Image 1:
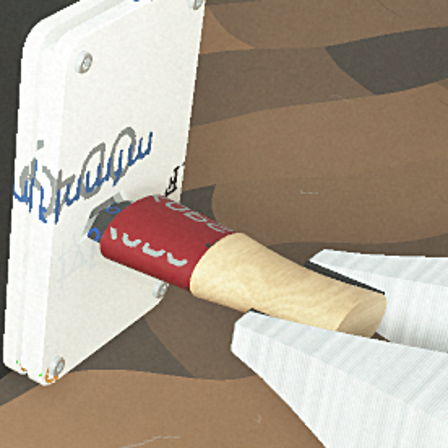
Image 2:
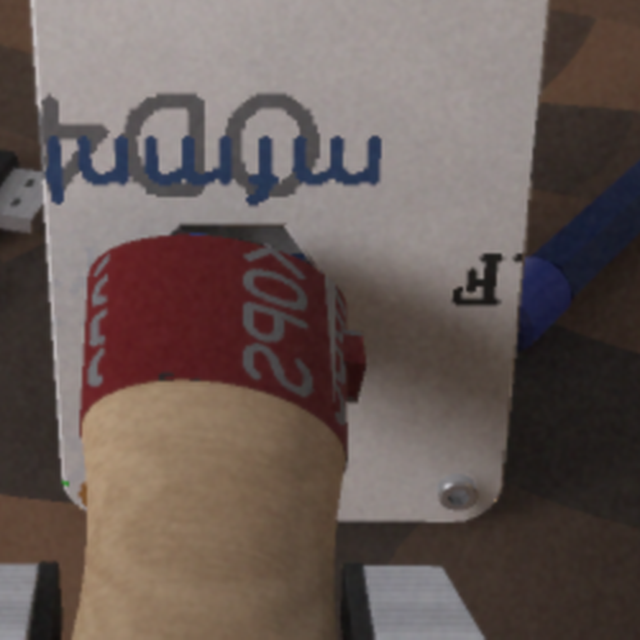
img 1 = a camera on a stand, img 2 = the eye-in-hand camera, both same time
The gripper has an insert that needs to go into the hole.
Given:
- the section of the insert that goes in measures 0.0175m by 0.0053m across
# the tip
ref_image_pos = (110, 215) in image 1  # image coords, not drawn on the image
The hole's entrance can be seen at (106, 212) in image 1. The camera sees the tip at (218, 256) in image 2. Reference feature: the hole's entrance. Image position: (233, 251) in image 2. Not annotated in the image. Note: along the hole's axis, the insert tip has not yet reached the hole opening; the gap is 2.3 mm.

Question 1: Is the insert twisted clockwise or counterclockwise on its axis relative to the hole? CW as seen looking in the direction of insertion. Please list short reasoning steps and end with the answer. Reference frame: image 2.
Across its tip, its midline runs from (145, 245) to (291, 267)
Matched to the hole, that would run from (144, 254) to (292, 257)
So it's rolled about 9° clockwise
=> clockwise

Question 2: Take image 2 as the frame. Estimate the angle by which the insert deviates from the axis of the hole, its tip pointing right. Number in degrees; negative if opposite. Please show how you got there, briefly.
Tip at (218, 256)
30 mm back along its center line: (212, 460)
If it were straight, that would be at (221, 462)
The difference has a component of 8.9 px left
At about 11.71 px/mm, that's 8.9 / 11.71 = 0.8 mm
Its rear end leans asin(0.8 / 30) = 2° that way, so its tip points right
=> 2
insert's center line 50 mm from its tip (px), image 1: (312, 306)
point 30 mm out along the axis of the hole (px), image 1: (223, 263)
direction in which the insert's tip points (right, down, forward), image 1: [-0.73, -0.37, 0.58]
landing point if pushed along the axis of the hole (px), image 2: (217, 243)
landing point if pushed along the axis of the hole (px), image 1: (102, 212)
